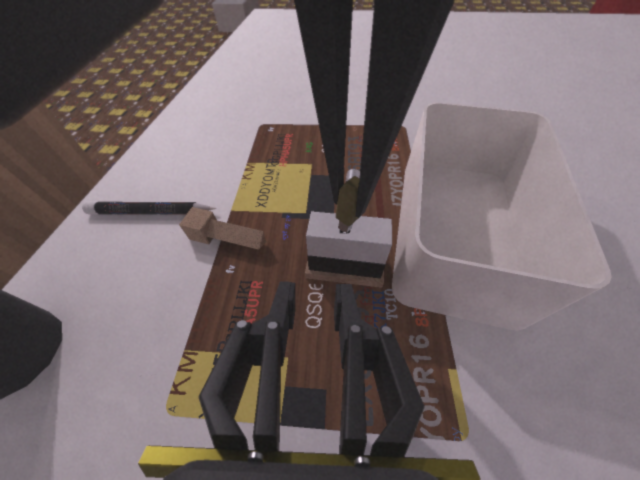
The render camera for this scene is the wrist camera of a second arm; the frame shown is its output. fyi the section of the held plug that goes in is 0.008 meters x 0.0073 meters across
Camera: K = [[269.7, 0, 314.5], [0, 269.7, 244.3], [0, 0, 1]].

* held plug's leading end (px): [345, 227]
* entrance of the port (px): [345, 229]
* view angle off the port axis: 38°
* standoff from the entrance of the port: 9.9 mm
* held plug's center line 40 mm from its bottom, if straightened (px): [349, 186]
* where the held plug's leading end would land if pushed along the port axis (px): [344, 236]
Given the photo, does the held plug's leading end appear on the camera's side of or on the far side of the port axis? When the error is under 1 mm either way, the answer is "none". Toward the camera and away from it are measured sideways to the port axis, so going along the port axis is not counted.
camera's side
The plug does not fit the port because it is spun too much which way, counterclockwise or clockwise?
clockwise
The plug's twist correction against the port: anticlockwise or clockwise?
The twist correction is anticlockwise.
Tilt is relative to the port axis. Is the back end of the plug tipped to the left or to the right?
right
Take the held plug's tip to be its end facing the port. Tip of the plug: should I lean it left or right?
Right.
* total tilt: 4°
